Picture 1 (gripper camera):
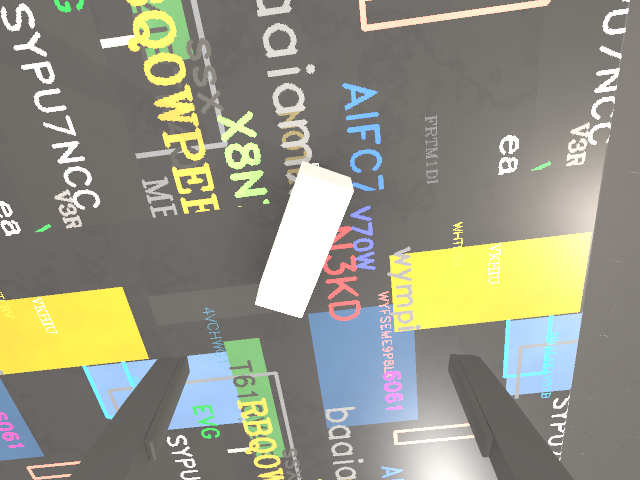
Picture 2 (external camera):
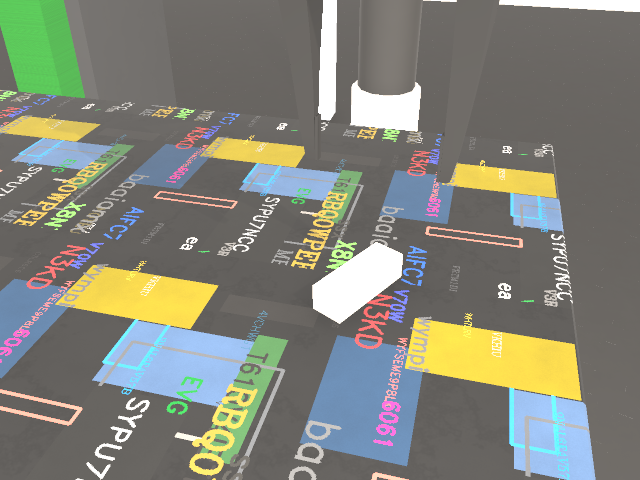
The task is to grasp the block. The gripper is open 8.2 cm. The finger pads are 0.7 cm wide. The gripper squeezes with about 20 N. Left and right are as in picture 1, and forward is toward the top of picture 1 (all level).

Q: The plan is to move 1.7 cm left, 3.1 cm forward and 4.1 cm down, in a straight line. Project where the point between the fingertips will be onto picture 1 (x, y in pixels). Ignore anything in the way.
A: (272, 222)

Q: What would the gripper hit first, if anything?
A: Nothing

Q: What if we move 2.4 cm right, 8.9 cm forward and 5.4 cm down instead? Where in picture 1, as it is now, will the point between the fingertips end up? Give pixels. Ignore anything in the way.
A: (387, 51)

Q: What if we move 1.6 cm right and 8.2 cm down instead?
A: (351, 248)
